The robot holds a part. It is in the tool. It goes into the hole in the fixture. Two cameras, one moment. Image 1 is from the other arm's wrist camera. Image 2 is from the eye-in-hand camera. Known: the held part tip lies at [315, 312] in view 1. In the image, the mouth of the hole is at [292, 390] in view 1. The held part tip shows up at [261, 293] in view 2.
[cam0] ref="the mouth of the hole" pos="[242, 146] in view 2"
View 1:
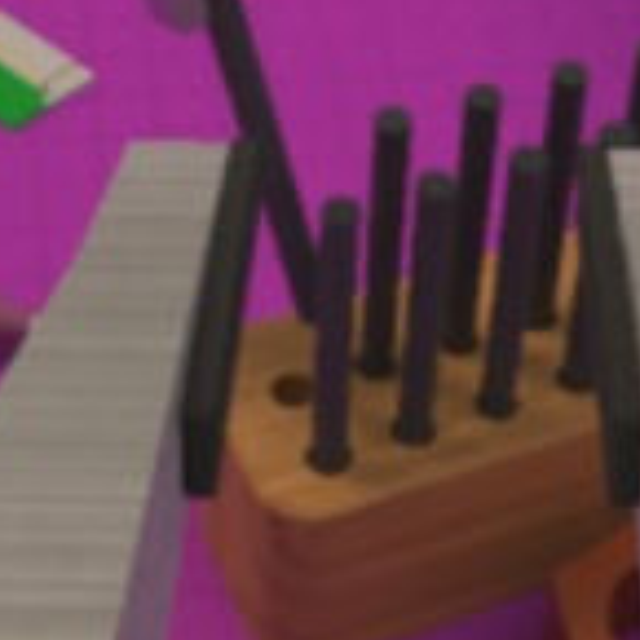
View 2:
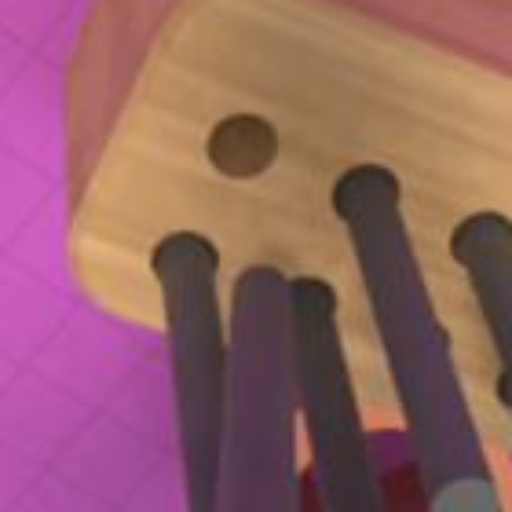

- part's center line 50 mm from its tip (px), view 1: [237, 55]
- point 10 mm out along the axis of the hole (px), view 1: [294, 349]
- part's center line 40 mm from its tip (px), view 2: [258, 458]
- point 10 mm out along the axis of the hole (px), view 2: [252, 192]
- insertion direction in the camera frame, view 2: [-0.10, -0.63, 0.77]
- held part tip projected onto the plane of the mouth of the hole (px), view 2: [239, 185]
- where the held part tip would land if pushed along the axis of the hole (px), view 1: [311, 406]

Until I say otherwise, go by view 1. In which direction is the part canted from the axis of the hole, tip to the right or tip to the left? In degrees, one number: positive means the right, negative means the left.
14

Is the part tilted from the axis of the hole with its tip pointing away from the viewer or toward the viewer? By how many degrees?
toward, 4°

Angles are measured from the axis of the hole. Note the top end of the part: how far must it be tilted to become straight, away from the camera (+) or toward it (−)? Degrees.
-4°

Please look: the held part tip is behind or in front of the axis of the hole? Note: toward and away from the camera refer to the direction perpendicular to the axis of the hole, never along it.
in front
